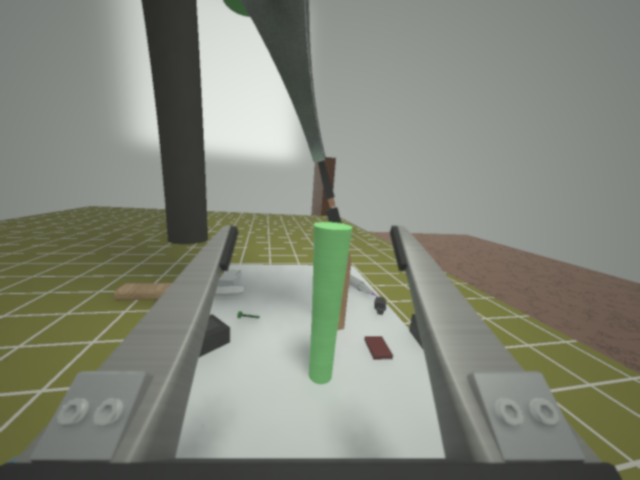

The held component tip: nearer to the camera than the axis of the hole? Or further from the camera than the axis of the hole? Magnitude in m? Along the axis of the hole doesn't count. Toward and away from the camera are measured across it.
Hard to tell from this view: somewhere between 0.0030 m nearer and 0.0110 m further. A closer look or another angle would help.
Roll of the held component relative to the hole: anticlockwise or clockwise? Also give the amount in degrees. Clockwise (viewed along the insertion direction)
Hard to tell from this view: somewhere between 44.0° clockwise and 27.0° anticlockwise. I'd look again from closer, or from another side.
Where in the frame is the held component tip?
[332, 206]
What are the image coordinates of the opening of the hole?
[331, 209]
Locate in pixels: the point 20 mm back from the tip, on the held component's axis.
[326, 184]
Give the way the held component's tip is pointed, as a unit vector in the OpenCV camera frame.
[0.27, 0.90, 0.36]
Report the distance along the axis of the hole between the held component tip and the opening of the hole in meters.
0.0015 m
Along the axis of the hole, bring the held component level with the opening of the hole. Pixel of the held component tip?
[333, 208]
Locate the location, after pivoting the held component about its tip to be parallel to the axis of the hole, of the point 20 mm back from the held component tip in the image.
[326, 184]
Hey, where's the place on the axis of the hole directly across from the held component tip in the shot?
[331, 207]
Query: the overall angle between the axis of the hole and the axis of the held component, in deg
0.0
